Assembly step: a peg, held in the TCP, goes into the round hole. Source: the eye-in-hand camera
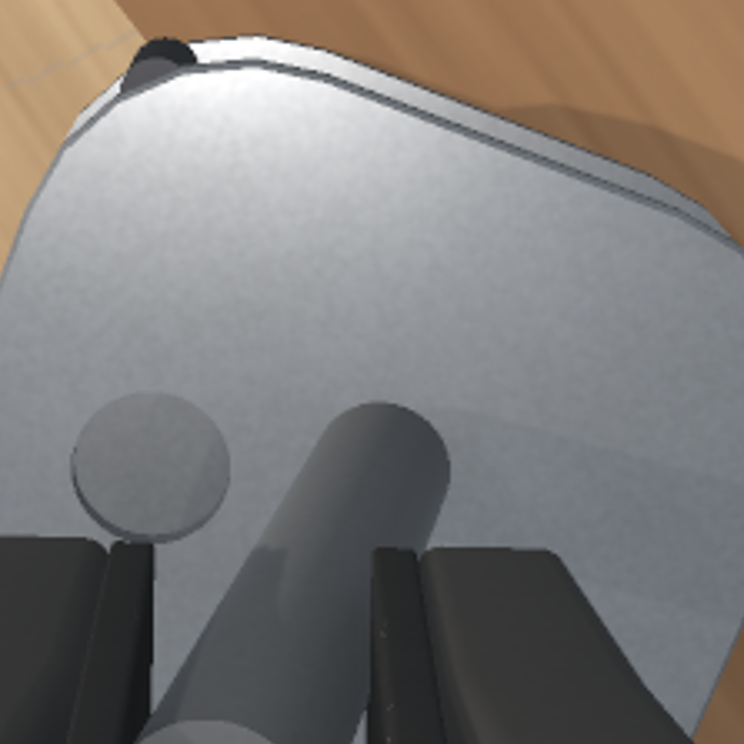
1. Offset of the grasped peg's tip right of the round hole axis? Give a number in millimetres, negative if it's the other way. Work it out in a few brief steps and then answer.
Tip at x=381, y=469, round hole at x=150, y=468
Gap along the axis ≈ 2.9 mm
Pushed straight in, it lands at x=380, y=456
Its miss has a component of 228.7 px right
Scale that way ≈ 14.64 px/mm
Offset = 228.7 / 14.64 = 15.6 mm
=> 15.6

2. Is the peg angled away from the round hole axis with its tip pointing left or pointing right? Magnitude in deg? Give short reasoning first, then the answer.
Tip at x=381, y=469
30 mm back along its center line: x=305, y=625
If it were straight, that would be at x=403, y=633
The difference has a component of 98.2 px left
At about 18.29 px/mm, that's 98.2 / 18.29 = 5.4 mm
Its tail end leans asin(5.4 / 30) = 10° that way, so its tip points right
=> Right, 10°

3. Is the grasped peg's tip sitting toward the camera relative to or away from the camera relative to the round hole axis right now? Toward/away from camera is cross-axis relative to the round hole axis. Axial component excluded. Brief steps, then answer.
Tip at x=381, y=469, round hole at x=150, y=468
Gap along the axis ≈ 2.9 mm
Pushed straight in, it lands at x=380, y=456
Its miss has a component of 18.2 px toward the camera
Scale that way ≈ 14.05 px/mm
Offset = 18.2 / 14.05 = 1.3 mm
=> Toward

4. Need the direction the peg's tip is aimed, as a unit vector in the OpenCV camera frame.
[0.15, -0.19, 0.97]

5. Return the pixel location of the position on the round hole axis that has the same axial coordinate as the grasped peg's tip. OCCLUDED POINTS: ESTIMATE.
x=148, y=481

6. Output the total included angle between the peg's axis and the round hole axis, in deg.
10°
